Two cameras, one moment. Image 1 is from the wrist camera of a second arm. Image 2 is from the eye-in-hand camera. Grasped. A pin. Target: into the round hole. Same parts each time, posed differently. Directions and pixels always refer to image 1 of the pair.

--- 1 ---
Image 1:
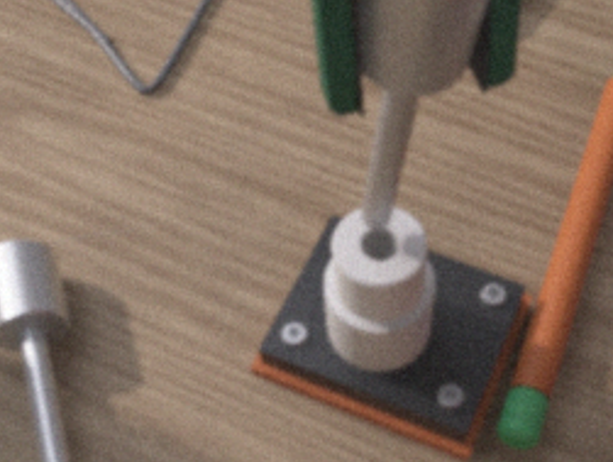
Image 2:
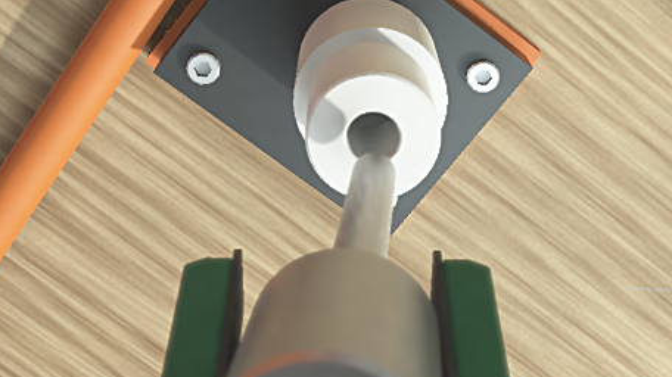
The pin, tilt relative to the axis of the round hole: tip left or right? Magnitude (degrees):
left, 6 degrees

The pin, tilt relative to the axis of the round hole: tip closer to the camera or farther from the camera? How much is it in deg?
farther, 3 degrees

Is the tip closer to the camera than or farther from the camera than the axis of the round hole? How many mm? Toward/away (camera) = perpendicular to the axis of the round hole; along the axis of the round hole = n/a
farther, 2.9 mm

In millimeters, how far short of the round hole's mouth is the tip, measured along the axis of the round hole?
4.4 mm

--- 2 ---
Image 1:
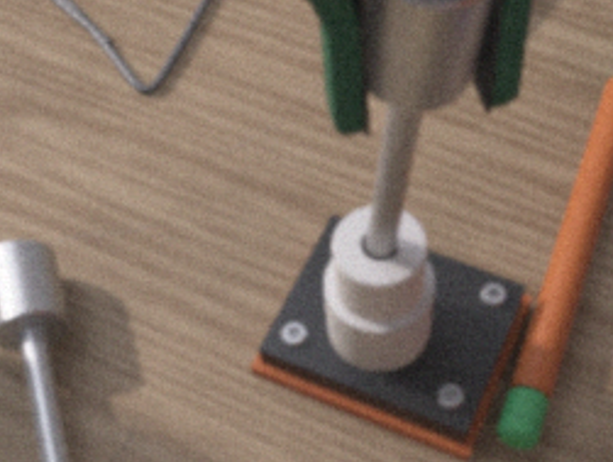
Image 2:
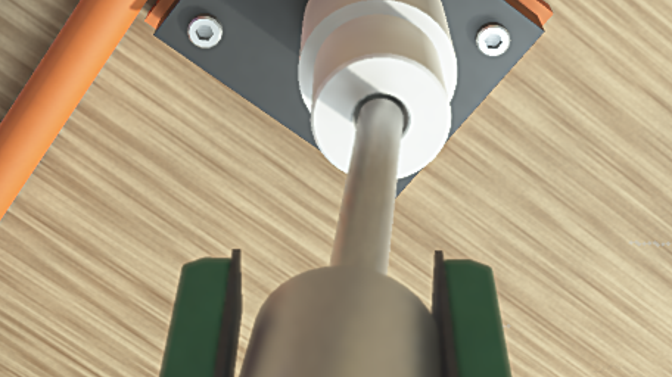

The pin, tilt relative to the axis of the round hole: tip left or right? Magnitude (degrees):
left, 5 degrees

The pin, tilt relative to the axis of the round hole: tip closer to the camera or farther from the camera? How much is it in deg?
closer, 1 degree

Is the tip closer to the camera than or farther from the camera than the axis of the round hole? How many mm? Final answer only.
closer, 0.3 mm

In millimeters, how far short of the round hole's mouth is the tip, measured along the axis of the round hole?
0.4 mm

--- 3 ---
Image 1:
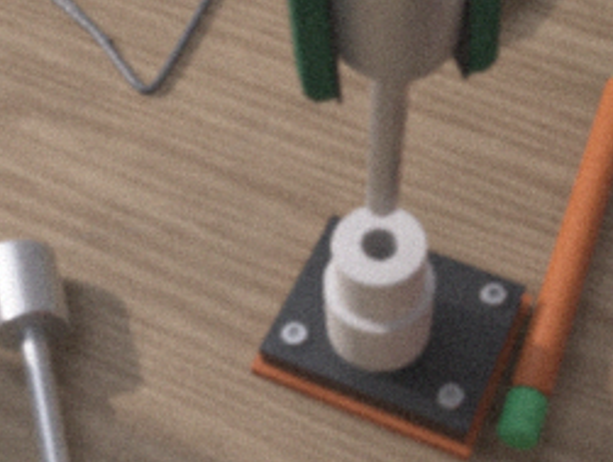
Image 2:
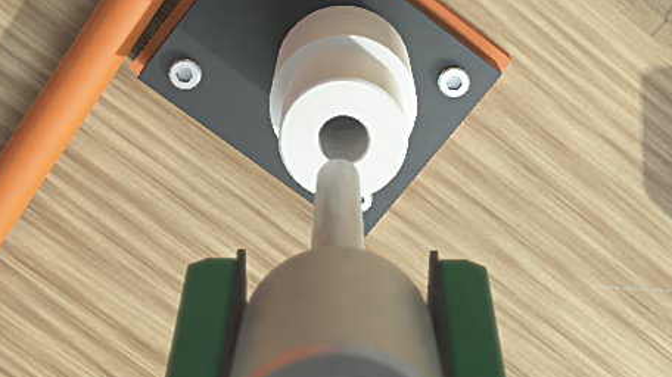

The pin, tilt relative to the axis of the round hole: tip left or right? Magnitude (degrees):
left, 1 degree

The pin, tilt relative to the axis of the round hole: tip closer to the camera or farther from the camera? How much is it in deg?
farther, 6 degrees

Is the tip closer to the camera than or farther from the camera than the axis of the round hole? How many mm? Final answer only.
farther, 1.2 mm

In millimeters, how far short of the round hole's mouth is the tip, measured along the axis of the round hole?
10.6 mm

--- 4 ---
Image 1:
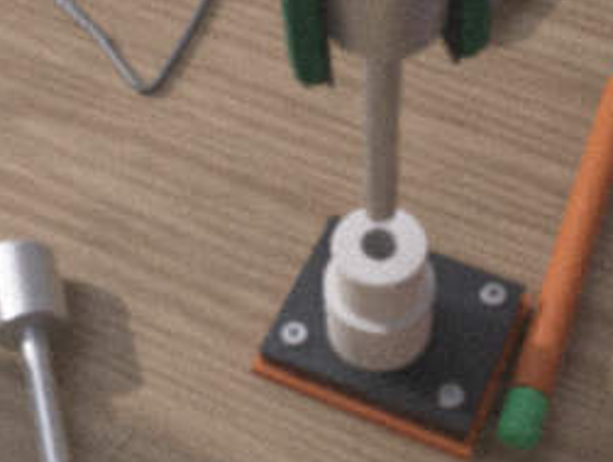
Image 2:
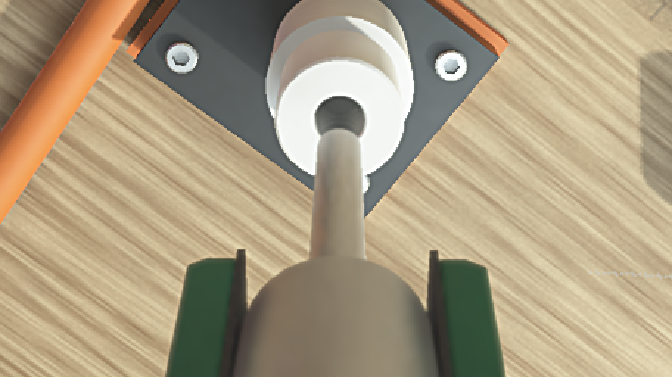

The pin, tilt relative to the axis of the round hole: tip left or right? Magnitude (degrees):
0 degrees

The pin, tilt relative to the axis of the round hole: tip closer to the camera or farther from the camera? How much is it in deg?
0 degrees

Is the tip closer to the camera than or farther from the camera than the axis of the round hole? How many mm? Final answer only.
0.0 mm

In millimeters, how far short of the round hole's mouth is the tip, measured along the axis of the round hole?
10.4 mm

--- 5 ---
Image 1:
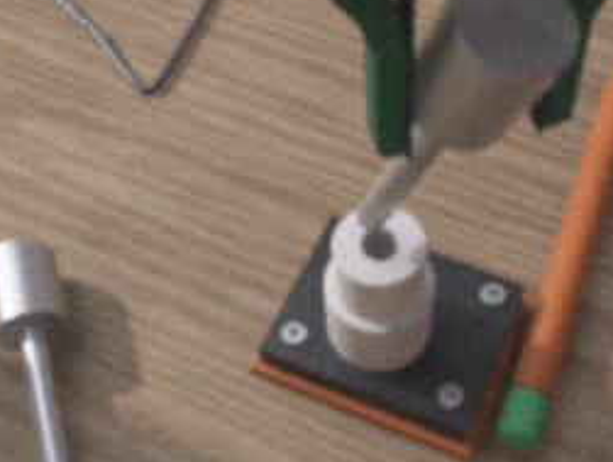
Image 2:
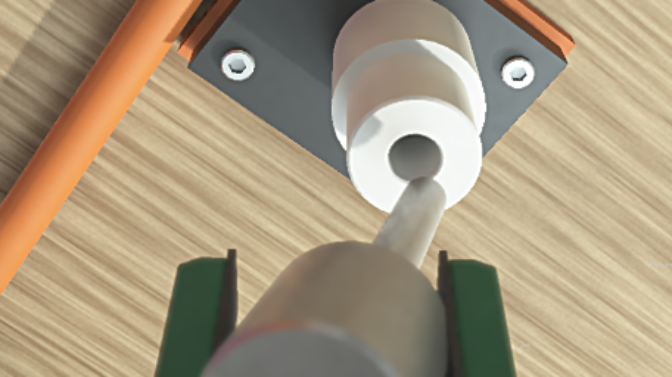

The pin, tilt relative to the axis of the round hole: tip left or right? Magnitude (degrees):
left, 15 degrees

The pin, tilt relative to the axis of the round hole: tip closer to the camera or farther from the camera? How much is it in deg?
farther, 12 degrees

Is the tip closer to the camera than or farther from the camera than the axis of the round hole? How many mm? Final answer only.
farther, 2.1 mm

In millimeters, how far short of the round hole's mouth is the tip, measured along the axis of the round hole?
5.4 mm
